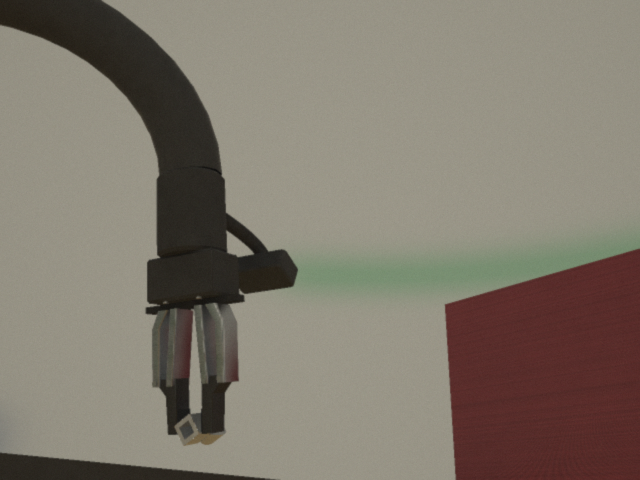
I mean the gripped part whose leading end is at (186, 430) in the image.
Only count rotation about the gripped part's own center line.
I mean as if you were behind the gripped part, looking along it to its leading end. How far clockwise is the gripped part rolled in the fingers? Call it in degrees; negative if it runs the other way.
30
